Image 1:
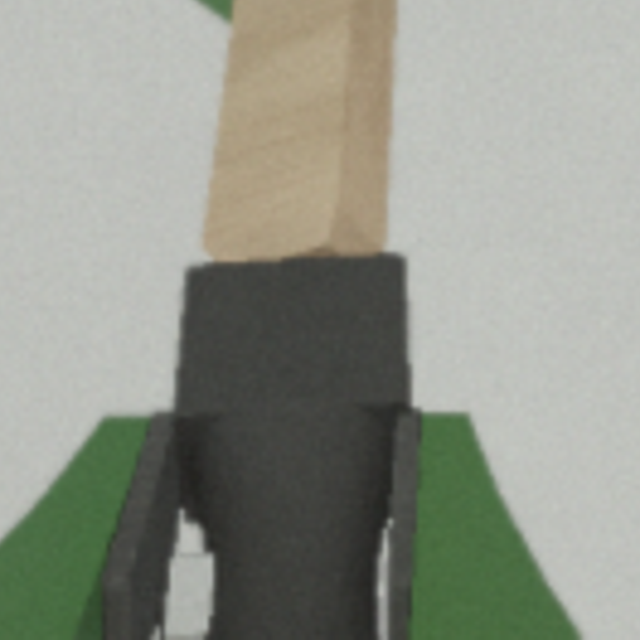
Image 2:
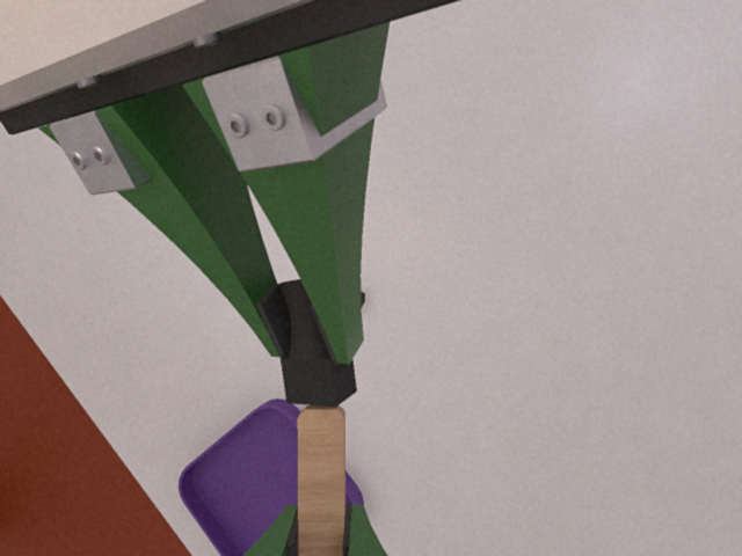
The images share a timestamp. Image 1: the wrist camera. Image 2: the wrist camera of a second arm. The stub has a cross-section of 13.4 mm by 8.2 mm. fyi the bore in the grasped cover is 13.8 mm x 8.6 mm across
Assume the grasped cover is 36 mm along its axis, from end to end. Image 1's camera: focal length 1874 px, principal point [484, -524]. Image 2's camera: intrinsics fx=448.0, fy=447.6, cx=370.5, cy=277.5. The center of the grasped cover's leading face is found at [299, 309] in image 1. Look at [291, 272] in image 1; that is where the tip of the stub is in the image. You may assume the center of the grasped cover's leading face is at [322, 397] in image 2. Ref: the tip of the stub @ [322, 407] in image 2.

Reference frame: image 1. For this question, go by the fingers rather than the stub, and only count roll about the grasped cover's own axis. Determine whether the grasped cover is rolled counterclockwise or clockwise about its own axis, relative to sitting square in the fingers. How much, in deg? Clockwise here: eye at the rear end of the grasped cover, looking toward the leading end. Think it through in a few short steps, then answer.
Across its leading end, its midline runs from [189, 315] to [408, 302]
Square in the fingers, that would run from [189, 315] to [408, 303]
So it's rolled about 0°
Final answer: 0 degrees

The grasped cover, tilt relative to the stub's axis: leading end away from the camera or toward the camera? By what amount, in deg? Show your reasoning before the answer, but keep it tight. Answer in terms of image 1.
Leading end at [299, 309]
20 mm back along its center line: [293, 540]
If it were straight, that would be at [277, 560]
The difference has a component of 17.6 px toward the camera
At about 6.7 px/mm, that's 17.6 / 6.7 = 2.6 mm
Its rear end leans asin(2.6 / 20) = 7° that way, so its leading end points away from the camera
Final answer: away, 7 degrees

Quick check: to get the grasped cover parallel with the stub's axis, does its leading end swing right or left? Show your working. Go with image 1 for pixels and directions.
Leading end at [299, 309]
20 mm back along its center line: [293, 540]
If it were straight, that would be at [277, 560]
The difference has a component of 14.4 px right
At about 13.53 px/mm, that's 14.4 / 13.53 = 1.1 mm
Its rear end leans asin(1.1 / 20) = 3° that way, so its leading end points left
Final answer: right

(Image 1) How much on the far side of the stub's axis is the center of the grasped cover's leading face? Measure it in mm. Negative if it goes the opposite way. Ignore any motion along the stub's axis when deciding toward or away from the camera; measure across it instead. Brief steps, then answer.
Image 1: leading end at [299, 309], stub at [291, 272]
Image 2: leading end at [322, 397], stub at [322, 407]
Let g be the gap along the axis, d the offset away from image 1's camera, and s the offset to the right in image 1
s ≈ 0.9 mm
In image 1 it looks 2.8 mm out along the axis: 0.85 g + 0.53 d = 2.8
In image 2 it looks 0.1 mm across the axis (right is positive): 0.65 d - 0.76 s = 0.1
Solving: g = 2.5 mm, d = 1.2 mm
Final answer: 1.2

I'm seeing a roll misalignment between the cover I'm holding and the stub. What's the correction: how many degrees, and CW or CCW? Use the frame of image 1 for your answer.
28° CCW
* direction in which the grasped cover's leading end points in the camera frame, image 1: [-0.07, -0.46, 0.89]
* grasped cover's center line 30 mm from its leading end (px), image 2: [308, 300]
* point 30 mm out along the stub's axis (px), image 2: [321, 307]
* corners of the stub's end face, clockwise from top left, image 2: [307, 405], [338, 405], [337, 409], [305, 409]
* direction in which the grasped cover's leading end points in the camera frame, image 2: [0.12, 0.99, 0.09]
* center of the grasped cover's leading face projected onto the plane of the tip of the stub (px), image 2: [322, 405]
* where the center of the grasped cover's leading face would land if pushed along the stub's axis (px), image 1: [301, 281]

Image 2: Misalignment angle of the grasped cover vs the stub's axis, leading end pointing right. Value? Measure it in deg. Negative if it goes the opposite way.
7

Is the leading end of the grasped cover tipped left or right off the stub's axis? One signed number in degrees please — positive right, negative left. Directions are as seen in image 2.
7

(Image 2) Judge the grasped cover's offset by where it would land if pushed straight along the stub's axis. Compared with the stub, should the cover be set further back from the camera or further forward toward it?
Further forward

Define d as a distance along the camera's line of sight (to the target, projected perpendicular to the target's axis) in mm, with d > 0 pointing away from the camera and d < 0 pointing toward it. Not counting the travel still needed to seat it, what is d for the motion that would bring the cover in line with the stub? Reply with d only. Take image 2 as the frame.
-1.5
